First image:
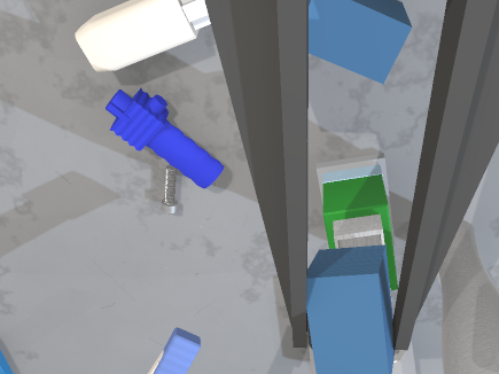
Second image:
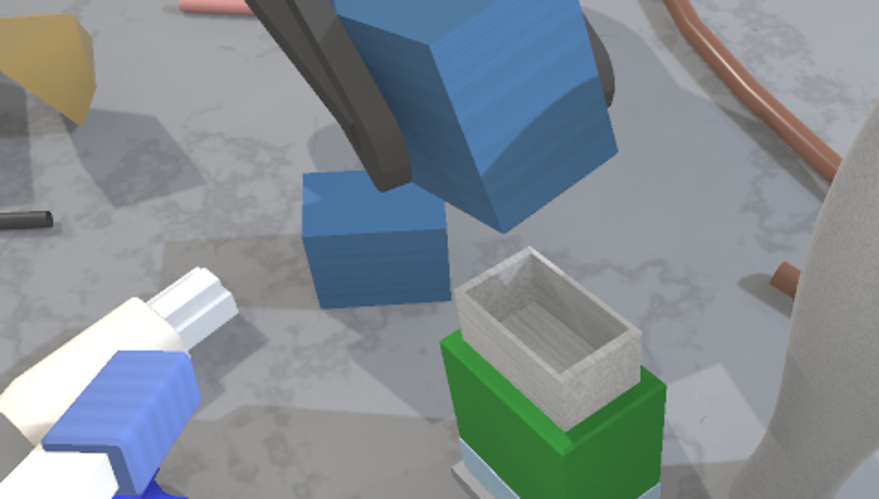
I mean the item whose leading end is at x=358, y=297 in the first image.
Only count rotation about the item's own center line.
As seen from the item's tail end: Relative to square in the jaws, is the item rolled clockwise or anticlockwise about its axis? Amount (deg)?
8.8° anticlockwise
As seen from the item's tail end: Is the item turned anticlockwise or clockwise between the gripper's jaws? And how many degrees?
8.8° anticlockwise
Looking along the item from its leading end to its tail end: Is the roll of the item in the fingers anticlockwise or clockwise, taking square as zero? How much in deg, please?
8.8° clockwise
